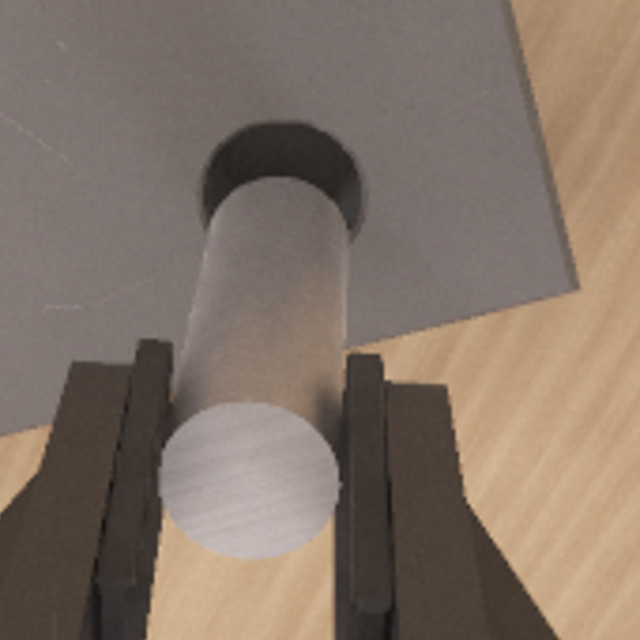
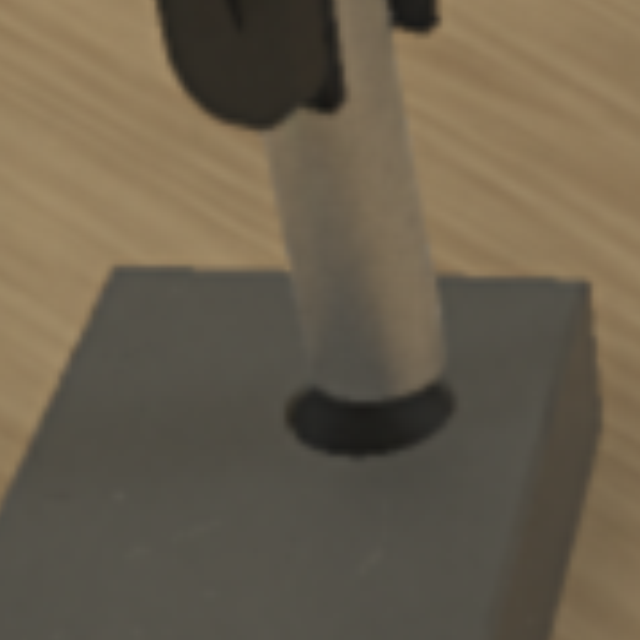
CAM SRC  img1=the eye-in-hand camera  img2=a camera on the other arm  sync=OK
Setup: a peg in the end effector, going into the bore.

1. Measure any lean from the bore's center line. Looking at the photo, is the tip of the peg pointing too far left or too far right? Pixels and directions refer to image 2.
It's pointing too far right.
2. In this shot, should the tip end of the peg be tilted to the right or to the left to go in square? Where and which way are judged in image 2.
It should be tilted to the left.
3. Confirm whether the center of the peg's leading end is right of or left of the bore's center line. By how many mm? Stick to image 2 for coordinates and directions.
1 mm right
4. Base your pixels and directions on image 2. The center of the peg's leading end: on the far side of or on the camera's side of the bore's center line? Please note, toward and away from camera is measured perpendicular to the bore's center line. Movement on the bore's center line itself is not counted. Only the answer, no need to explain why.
Camera's side
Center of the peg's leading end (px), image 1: [278, 243]
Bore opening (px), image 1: [282, 199]
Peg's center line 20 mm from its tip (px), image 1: [263, 362]
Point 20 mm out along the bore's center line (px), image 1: [273, 318]
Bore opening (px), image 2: [369, 407]
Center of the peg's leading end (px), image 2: [379, 361]
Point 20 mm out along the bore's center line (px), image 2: [337, 186]
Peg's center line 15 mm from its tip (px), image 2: [347, 194]
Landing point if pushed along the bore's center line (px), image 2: [386, 412]
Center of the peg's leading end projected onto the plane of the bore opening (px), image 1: [280, 217]
